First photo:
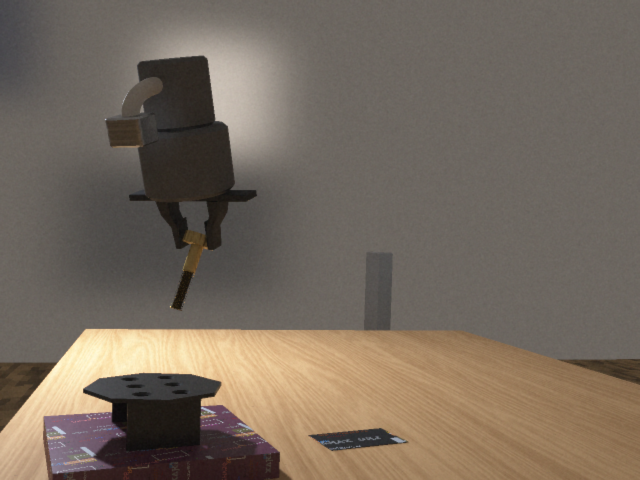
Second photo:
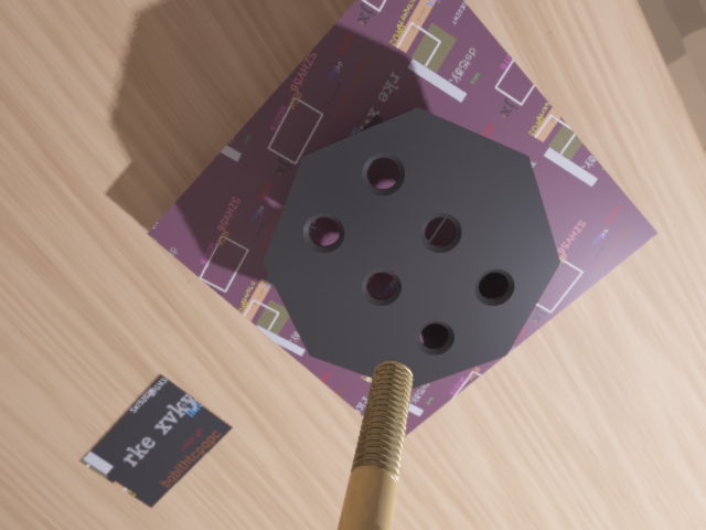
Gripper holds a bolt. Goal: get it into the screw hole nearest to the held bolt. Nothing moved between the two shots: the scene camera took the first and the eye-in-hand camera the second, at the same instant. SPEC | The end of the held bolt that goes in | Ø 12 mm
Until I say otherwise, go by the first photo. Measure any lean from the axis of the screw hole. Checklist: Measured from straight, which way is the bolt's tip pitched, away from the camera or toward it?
The tip is pitched 5° toward the camera.
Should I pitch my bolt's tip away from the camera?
Yes.
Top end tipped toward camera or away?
away
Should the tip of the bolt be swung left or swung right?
It should be swung right.
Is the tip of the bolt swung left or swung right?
It's swung left.
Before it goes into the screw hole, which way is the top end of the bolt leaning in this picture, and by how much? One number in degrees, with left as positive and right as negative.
-17°
